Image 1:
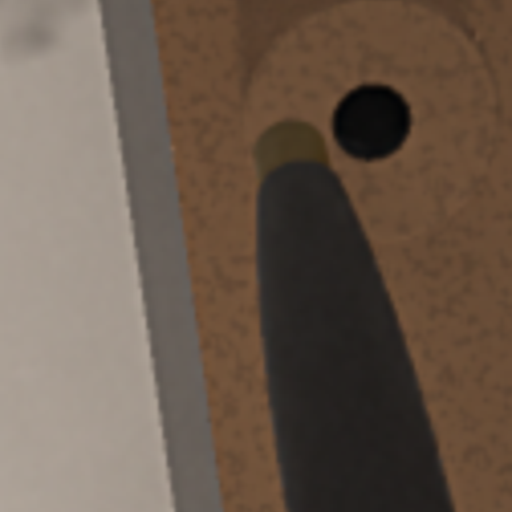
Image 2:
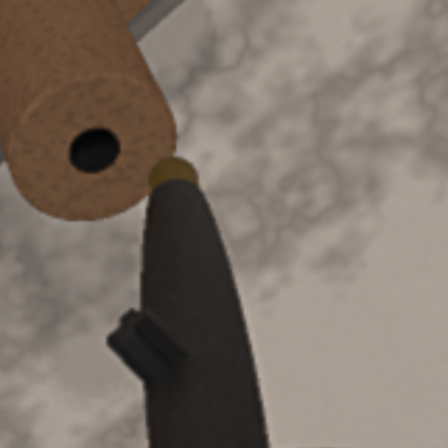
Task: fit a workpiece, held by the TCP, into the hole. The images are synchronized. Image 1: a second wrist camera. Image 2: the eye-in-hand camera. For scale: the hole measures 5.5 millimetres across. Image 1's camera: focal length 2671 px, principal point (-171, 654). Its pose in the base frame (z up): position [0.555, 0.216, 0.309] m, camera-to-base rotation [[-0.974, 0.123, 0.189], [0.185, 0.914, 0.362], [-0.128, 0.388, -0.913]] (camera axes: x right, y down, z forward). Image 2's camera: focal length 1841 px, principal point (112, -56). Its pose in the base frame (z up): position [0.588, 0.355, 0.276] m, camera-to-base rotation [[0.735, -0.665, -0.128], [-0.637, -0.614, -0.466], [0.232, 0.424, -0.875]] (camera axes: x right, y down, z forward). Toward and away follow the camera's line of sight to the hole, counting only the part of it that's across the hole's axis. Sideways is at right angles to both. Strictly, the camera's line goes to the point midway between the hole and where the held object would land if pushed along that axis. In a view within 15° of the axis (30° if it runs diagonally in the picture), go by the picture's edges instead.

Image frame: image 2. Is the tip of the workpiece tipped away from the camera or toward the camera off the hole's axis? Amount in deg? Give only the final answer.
Away, 14°
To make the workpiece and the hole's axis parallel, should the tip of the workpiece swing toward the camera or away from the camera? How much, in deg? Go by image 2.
Toward, 14°
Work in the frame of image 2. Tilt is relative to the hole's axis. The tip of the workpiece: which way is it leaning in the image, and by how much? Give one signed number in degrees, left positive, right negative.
-8°
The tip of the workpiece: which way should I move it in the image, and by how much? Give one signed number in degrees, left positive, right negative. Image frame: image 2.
8°
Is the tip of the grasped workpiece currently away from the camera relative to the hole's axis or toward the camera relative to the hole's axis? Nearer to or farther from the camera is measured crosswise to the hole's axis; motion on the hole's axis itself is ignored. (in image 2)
Toward
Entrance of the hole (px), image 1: (371, 122)
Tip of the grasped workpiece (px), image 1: (289, 151)
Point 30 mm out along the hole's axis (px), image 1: (400, 226)
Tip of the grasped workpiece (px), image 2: (173, 178)
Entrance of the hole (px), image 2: (94, 150)
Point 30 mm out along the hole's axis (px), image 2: (170, 329)
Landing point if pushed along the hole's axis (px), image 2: (144, 120)
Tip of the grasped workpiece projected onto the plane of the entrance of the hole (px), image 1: (284, 117)
